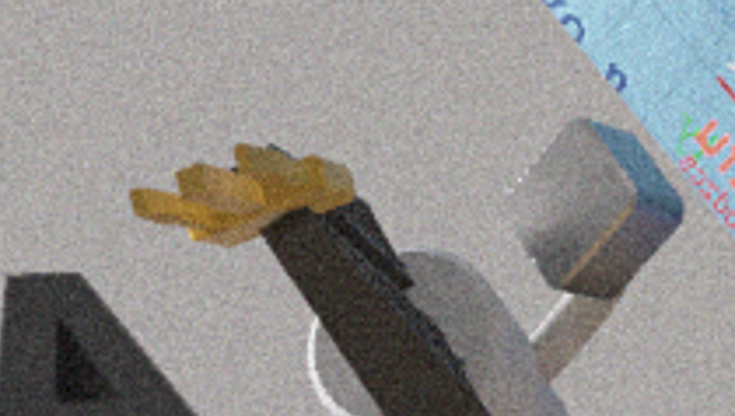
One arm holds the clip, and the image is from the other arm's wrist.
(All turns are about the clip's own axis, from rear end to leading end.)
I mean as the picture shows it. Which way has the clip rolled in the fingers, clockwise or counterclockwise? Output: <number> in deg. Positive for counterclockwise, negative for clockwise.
-18
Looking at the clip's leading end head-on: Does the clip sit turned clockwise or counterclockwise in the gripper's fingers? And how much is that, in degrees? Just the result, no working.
clockwise, 18°
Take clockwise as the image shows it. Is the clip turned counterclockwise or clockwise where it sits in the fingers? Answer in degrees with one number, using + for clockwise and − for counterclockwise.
+18
